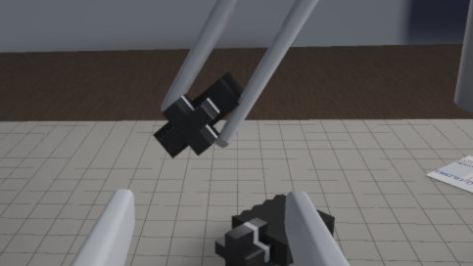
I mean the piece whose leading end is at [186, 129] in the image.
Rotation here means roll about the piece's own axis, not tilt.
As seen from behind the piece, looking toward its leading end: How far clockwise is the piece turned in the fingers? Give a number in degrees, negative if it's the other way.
-21
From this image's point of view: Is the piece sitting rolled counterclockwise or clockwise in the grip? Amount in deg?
Clockwise, 21°
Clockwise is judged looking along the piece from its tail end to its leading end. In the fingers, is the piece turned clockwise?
No
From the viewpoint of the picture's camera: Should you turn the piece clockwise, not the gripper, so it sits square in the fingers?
No
